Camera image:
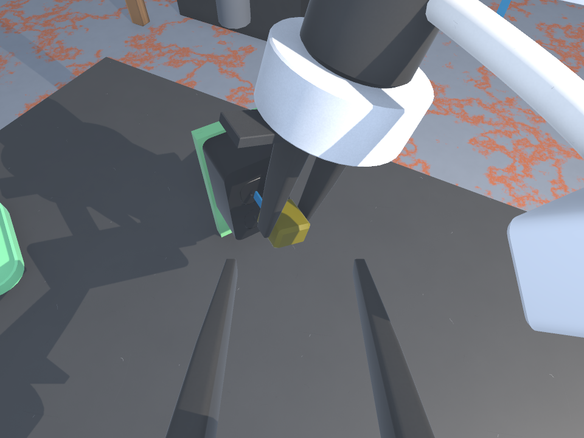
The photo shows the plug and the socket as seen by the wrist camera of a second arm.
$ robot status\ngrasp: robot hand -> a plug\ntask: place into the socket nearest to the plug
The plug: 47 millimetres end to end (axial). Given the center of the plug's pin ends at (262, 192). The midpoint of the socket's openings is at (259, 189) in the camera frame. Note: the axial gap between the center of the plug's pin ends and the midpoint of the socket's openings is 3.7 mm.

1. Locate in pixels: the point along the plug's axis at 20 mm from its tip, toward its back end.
(275, 211)
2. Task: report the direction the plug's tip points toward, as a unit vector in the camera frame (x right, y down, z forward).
[-0.49, -0.69, 0.54]
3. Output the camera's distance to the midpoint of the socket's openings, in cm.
28.6 cm
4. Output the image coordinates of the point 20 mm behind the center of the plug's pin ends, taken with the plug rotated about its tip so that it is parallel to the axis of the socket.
(275, 211)
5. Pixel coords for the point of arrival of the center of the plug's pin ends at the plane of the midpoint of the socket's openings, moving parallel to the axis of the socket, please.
(260, 189)
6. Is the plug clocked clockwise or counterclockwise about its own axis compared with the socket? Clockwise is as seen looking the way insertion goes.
clockwise
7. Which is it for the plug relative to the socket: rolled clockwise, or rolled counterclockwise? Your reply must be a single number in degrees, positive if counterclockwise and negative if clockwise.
-18
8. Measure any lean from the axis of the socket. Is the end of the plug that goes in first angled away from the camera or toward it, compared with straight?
away
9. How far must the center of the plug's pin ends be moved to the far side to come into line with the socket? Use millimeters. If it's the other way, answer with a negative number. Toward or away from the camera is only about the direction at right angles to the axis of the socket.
-0.7
